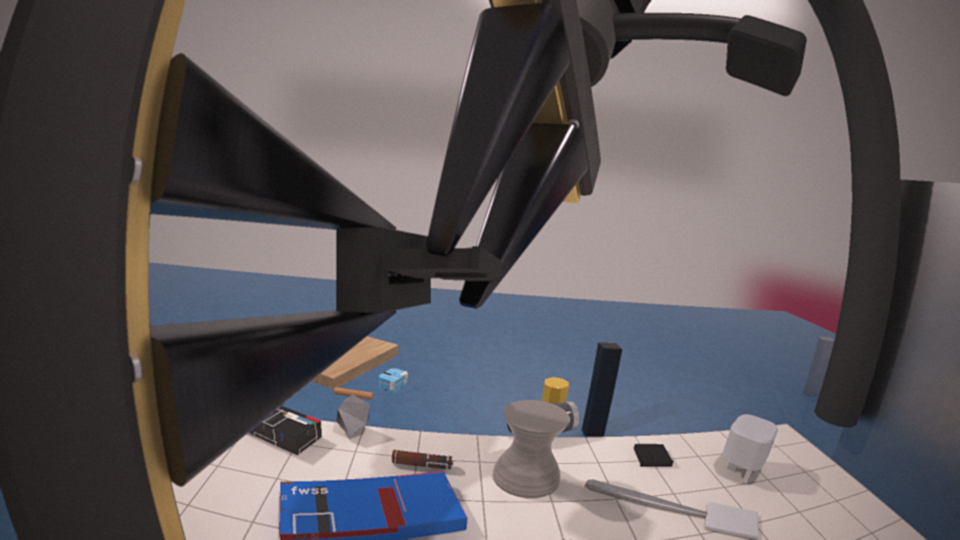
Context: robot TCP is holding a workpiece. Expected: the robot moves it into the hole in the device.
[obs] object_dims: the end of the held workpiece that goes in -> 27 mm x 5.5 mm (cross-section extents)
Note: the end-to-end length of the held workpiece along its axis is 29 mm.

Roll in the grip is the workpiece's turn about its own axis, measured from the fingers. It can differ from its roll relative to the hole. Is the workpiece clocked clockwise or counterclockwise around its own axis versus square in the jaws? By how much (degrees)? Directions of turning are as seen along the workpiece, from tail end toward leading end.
Counterclockwise, 28°

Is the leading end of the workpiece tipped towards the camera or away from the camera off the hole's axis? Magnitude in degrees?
Towards, 1°

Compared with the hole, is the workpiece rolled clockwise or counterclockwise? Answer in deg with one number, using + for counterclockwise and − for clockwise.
-7

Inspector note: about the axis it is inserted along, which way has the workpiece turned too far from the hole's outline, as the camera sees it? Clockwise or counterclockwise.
clockwise

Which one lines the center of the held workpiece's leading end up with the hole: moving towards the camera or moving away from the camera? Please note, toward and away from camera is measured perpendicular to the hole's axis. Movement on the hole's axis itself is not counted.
Away

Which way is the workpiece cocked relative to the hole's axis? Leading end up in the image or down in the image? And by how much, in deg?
0°

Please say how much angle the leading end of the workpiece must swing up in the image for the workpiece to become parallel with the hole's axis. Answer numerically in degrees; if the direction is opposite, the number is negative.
0
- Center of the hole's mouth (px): [407, 274]
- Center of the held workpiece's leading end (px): [400, 265]
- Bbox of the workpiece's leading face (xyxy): [380, 249, 417, 278]
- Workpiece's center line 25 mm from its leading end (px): [479, 264]
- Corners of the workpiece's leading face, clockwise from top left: [381, 249], [417, 261], [416, 278], [380, 268]
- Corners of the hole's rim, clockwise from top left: [388, 264], [423, 265], [423, 282], [388, 284]
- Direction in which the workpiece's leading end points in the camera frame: [-0.97, 0.00, 0.25]
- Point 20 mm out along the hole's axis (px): [467, 274]
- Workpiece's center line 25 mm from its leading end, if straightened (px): [479, 264]
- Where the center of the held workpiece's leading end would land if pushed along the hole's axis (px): [399, 265]
